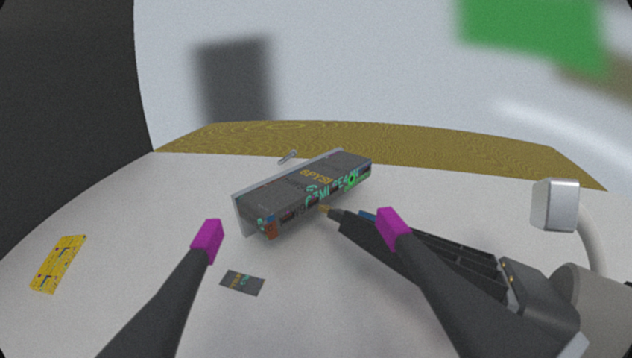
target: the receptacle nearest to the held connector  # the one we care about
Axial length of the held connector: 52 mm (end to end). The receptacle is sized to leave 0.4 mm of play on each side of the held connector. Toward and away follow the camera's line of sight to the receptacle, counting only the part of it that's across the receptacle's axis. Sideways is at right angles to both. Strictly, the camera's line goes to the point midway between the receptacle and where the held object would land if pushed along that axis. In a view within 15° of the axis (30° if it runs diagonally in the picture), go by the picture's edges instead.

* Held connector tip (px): [322, 207]
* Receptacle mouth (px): [313, 202]
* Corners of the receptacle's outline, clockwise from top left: [307, 203], [318, 197], [318, 202], [308, 208]
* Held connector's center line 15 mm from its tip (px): [336, 213]
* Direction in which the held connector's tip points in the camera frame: [-0.72, -0.29, 0.64]
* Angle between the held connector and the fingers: 0°
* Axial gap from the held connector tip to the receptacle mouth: 10.1 mm
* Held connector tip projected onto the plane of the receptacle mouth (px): [314, 203]
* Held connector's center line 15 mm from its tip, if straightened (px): [336, 213]
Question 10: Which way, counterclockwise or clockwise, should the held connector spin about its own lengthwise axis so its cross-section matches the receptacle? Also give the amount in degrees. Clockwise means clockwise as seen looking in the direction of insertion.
Can't tell exactly from this view: somewhere between 19° counterclockwise and 47° counterclockwise. I'd look again from closer, or from another side.
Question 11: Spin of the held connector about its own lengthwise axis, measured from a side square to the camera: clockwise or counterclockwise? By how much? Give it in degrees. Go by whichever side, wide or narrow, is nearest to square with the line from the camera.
Can't tell exactly from this view: somewhere between 10° counterclockwise and 38° counterclockwise. I'd look again from closer, or from another side.
